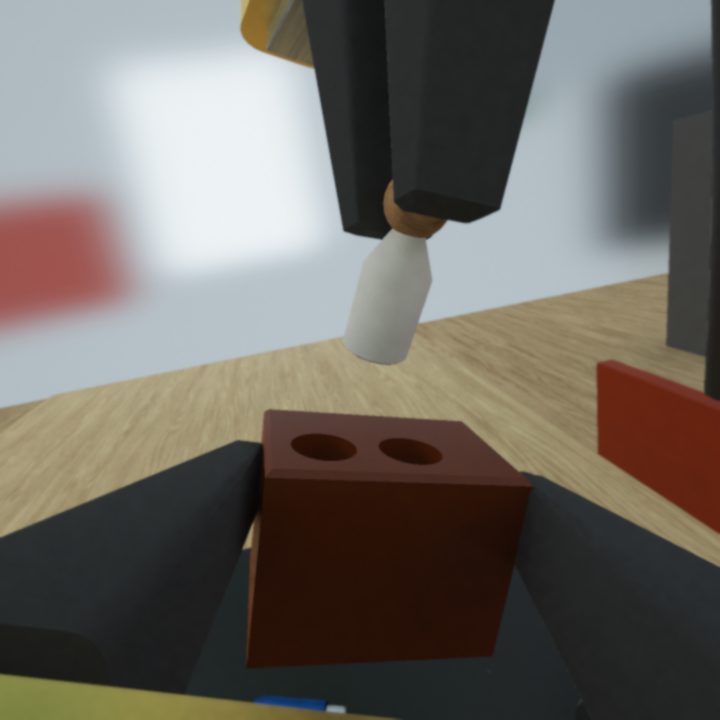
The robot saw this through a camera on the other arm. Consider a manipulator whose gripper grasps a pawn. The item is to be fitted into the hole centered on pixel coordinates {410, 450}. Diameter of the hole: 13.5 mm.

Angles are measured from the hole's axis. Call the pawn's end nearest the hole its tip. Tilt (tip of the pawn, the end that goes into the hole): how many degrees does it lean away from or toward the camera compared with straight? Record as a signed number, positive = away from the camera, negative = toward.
14°

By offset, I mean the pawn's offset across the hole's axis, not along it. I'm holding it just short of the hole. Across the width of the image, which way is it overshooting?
To the left.

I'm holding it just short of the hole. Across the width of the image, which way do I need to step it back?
To the right.

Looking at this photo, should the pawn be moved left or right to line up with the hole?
It should be moved right.

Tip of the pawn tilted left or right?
Left
